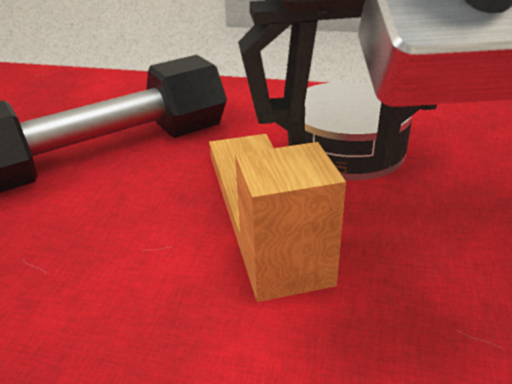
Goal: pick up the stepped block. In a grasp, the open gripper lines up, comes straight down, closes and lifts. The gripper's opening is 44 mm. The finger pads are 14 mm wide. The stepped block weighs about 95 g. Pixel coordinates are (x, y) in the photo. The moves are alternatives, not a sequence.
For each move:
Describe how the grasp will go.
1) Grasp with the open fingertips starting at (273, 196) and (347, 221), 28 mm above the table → It slips out as the fingers close.
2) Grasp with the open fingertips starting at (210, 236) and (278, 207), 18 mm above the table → It slips out as the fingers close.
